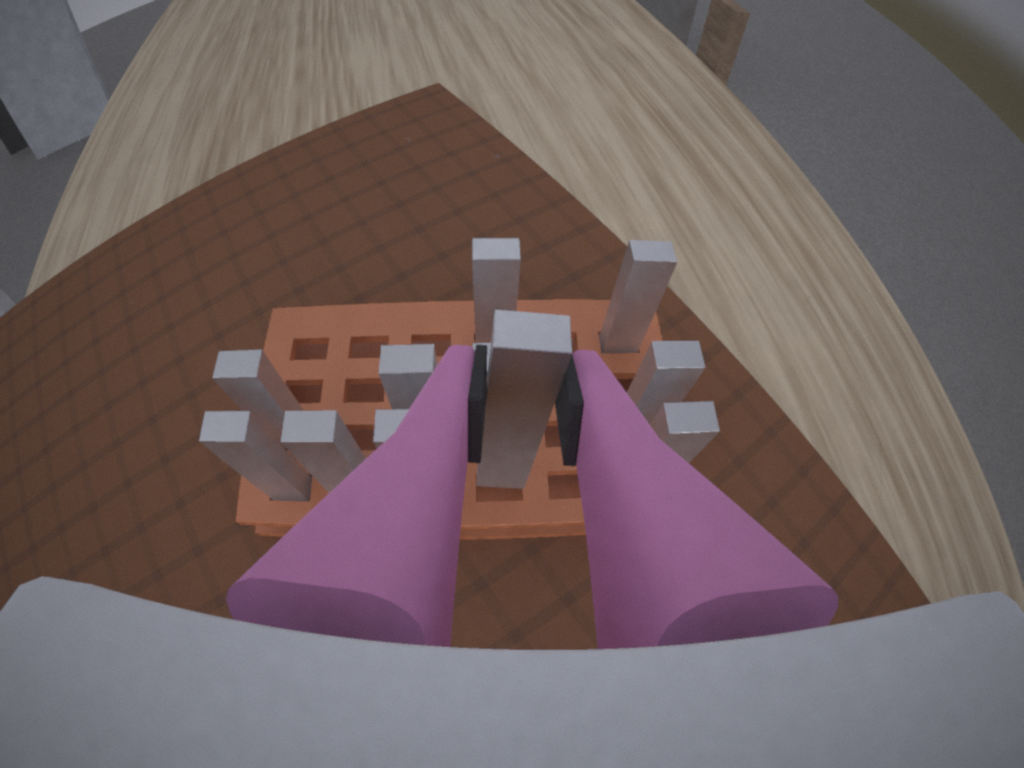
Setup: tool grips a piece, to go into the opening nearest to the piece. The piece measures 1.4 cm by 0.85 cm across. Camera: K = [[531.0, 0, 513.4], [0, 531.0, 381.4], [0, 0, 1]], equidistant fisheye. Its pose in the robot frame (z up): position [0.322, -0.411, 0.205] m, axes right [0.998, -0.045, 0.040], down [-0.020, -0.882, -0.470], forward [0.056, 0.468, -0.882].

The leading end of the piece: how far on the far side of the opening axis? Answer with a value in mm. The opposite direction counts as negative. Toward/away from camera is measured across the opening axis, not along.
-2
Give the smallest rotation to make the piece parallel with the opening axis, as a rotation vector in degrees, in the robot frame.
[3, -4, 0]
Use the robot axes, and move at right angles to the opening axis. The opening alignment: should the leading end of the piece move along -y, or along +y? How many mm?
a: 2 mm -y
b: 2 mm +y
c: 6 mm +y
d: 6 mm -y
b
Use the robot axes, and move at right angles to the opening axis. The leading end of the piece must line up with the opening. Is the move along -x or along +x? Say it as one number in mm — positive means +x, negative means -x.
0
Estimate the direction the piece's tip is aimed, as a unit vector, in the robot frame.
[-0.07, -0.05, -1.00]
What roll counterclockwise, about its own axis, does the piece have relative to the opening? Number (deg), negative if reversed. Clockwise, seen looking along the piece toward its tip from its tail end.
-4
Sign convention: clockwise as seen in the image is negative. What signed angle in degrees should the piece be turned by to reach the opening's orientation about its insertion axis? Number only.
4
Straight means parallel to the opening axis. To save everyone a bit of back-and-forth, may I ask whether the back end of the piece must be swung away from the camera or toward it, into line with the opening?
Toward
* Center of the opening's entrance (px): (499, 486)
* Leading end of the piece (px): (500, 474)
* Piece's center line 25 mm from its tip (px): (508, 438)
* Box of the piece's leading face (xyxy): [476, 459, 524, 488]
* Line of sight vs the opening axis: 17°
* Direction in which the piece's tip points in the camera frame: [-0.10, 0.51, 0.85]
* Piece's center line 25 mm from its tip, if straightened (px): (502, 443)
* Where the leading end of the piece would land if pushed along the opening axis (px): (499, 492)
